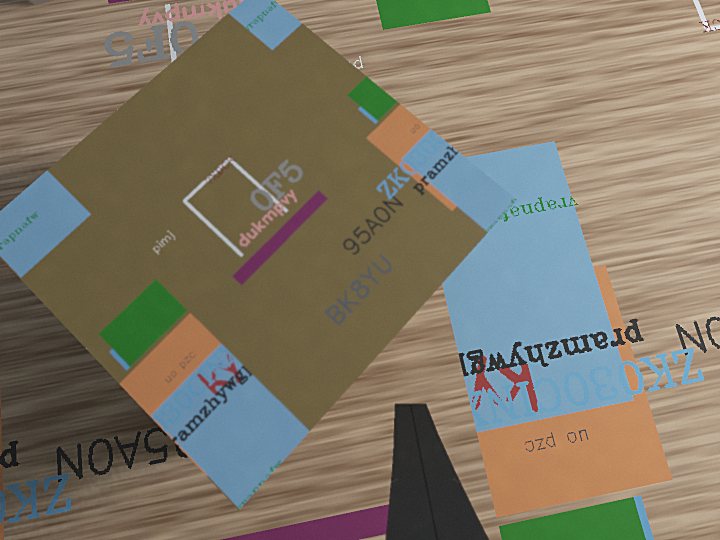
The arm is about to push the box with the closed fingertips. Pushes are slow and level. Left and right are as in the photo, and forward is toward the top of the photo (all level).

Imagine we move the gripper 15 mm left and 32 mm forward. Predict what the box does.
It slides, and turns counterclockwise by about 5° (seen from above).

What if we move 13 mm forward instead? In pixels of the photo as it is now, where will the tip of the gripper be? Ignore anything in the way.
[408, 372]

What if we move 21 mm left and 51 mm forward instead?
[339, 249]
